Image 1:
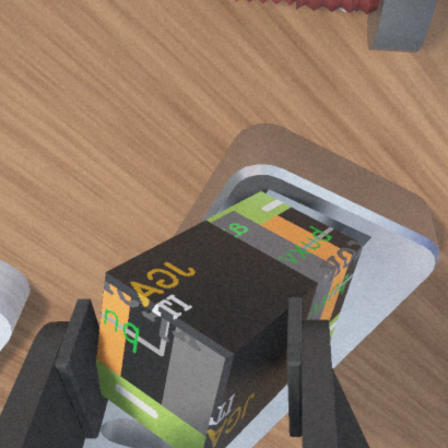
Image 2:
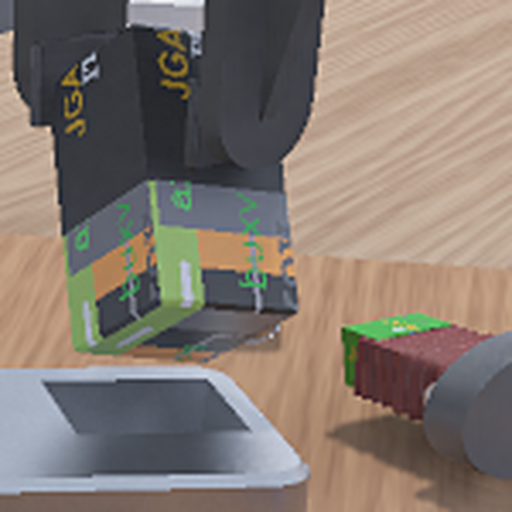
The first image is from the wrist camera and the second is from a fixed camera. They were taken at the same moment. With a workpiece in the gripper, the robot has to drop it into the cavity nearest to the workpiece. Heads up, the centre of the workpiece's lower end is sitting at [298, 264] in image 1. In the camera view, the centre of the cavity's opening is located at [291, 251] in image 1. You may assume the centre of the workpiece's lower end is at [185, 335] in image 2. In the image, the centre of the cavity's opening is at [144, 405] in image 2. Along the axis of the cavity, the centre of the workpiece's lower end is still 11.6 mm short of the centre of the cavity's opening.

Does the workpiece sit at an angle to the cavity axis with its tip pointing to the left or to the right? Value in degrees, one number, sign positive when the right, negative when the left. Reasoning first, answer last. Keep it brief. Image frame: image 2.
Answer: Tip at [185, 335]
30 mm back along its center line: [167, 166]
If it were straight, that would be at [198, 158]
The difference has a component of 30.4 px to the left
At about 6.07 px/mm, that's 30.4 / 6.07 = 5.0 mm
Its back end leans asin(5.0 / 30) = 10° that way, so its tip points to the right
=> 10
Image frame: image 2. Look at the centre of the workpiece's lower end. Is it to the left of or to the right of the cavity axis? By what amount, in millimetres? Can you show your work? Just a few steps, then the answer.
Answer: Tip at [185, 335], cavity at [144, 405]
Gap along the axis ≈ 11.6 mm
Pushed straight in, it lands at [180, 401]
Its miss has a component of 35.9 px to the right
Scale that way ≈ 5.99 px/mm
Offset = 35.9 / 5.99 = 6.0 mm
=> right, 6.0 mm
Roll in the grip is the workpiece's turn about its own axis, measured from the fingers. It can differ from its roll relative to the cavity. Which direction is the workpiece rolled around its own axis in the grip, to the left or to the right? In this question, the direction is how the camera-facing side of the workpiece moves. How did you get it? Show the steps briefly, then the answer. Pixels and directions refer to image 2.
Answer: Across its tip, its midline runs from [120, 329] to [248, 340]
Square in the fingers, that would run from [135, 323] to [233, 346]
So it's rolled about 16° to the left
=> left
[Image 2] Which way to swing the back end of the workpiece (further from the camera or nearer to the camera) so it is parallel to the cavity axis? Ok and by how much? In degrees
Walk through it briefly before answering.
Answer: If it were straight, the workpiece would be seen about 74° from end-on
It's seen about 107° from end-on
Its back end leans 107 - 74 = 33° further from the camera, so its tip points nearer to the camera
=> nearer, 33 degrees
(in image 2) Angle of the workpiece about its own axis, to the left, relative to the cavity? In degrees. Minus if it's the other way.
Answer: -20
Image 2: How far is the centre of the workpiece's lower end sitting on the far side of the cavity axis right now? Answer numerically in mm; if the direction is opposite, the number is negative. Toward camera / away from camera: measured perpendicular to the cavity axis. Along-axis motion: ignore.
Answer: 3.6
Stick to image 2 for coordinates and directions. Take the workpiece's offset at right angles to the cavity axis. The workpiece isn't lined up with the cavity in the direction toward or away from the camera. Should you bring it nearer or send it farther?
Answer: Nearer
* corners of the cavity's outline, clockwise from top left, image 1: [268, 189], [372, 236], [310, 304], [214, 266]
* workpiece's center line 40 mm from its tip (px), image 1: [187, 348]
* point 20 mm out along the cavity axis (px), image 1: [290, 311]
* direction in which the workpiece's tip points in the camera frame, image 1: [0.50, -0.32, 0.81]
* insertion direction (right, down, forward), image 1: [-0.01, -0.65, 0.76]
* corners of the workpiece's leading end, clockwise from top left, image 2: [80, 353], [162, 305], [292, 316], [206, 363]
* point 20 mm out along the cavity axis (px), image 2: [152, 290]
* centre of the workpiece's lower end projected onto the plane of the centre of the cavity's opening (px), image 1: [298, 231]
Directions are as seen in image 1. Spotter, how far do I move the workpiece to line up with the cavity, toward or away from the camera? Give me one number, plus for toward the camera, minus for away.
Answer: -6.8 mm
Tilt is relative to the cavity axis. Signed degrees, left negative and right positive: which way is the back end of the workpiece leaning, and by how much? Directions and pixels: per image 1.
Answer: -30°
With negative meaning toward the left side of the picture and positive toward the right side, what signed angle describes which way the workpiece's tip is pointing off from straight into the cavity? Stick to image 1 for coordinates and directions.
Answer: +30°
